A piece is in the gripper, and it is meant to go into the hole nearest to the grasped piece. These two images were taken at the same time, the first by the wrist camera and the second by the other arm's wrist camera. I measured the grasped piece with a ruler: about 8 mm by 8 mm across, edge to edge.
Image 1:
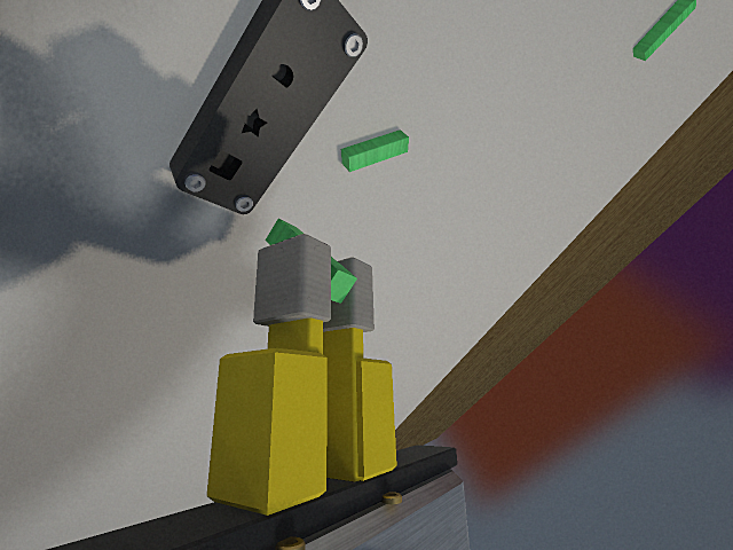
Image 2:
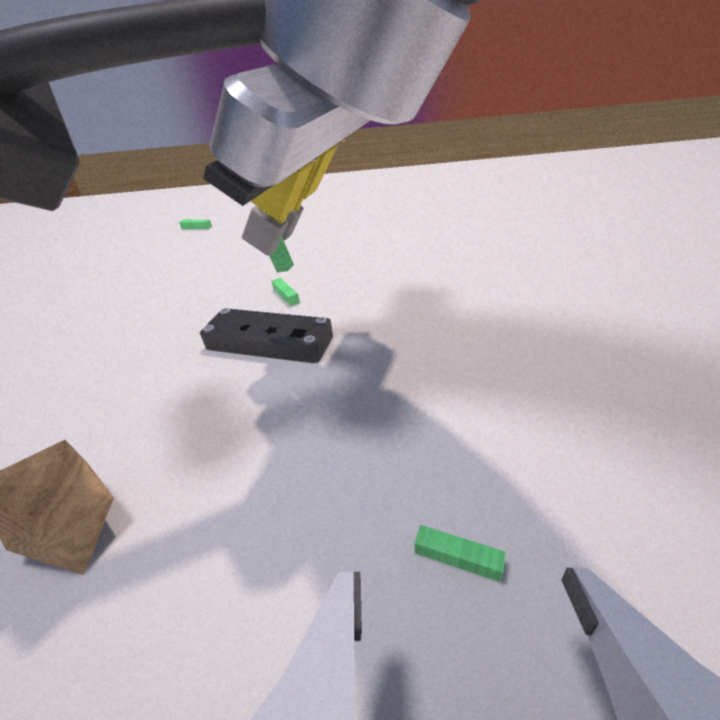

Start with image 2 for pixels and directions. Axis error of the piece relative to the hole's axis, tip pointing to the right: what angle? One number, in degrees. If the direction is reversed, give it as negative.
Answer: 12
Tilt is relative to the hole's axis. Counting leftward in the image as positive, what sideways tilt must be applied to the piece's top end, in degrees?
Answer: -12°
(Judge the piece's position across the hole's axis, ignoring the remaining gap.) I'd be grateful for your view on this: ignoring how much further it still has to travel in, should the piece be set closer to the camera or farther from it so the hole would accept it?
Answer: closer
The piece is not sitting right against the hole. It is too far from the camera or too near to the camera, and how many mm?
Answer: Too far from the camera, by 6 mm.
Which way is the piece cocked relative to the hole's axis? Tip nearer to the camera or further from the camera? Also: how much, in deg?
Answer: 6 deg nearer
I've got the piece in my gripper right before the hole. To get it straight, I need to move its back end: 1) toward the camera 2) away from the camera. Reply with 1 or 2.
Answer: 1
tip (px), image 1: [281, 233]
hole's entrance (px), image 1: [225, 166]
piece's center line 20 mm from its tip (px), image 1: [315, 265]
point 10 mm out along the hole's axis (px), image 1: [233, 180]
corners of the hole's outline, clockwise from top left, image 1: [220, 149], [243, 161], [230, 181], [207, 170]
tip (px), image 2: [285, 268]
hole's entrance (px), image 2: [298, 333]
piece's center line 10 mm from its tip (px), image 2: [278, 252]
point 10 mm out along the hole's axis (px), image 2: [295, 319]
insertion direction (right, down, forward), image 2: [0.07, 0.77, 0.63]
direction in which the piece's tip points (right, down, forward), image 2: [0.29, 0.77, 0.56]
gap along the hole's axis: 40 mm
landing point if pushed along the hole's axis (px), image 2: [297, 327]
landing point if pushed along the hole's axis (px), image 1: [243, 167]
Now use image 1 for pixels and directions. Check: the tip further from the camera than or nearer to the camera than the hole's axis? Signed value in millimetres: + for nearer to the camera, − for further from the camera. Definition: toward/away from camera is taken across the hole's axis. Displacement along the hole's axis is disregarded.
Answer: -3
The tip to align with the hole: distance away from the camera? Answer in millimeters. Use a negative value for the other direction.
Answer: -3
